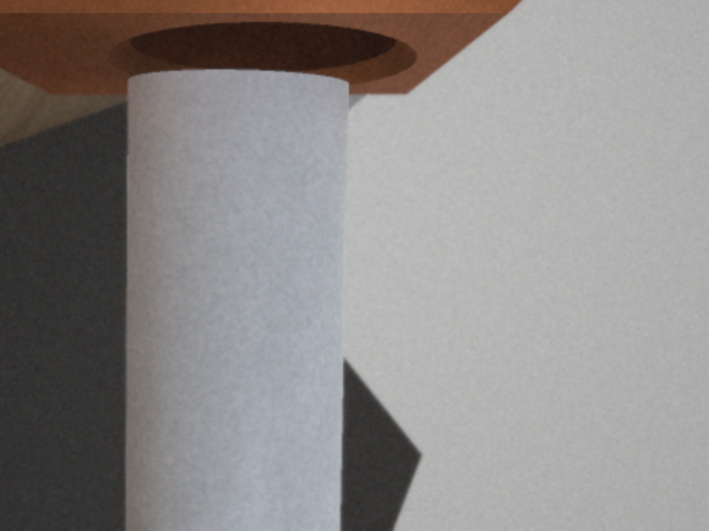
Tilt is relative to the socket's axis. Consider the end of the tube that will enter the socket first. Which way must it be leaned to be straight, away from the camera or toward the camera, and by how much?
Away from the camera, 4.5°

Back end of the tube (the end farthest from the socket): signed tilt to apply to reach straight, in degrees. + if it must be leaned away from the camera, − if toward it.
-4.5°

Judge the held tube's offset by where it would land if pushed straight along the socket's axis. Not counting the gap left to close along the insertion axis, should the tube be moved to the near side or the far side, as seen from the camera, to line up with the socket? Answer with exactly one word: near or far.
near

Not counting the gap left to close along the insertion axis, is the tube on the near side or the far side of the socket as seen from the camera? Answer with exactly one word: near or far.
far

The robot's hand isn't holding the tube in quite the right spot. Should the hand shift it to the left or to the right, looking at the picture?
It should shift it to the right.

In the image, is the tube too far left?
Yes
